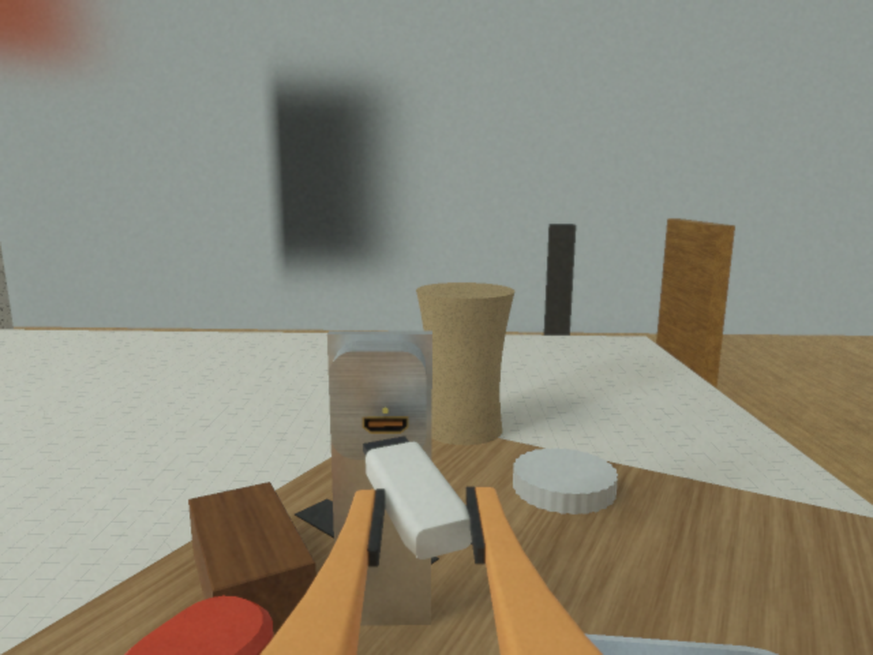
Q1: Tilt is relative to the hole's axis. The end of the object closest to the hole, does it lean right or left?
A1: It leans left.
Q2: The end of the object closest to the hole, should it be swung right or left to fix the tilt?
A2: It should be swung right.
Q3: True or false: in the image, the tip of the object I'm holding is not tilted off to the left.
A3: False
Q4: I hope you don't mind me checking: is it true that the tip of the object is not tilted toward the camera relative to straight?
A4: No
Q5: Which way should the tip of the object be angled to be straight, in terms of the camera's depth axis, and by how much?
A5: Away from the camera, 2°
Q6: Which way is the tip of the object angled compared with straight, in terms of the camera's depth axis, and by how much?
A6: Toward the camera, 2°
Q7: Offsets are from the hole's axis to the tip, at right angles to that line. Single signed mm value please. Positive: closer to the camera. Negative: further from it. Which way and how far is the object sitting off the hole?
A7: -1.4
